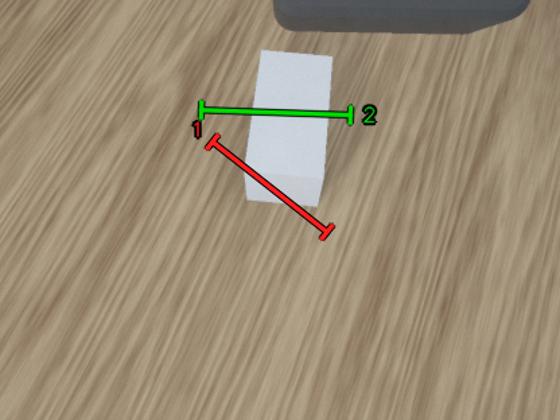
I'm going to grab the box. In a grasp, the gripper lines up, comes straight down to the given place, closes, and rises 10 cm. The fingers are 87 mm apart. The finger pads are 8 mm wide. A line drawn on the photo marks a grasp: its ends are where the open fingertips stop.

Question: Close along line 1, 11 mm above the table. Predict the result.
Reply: It slips out as the fingers close.
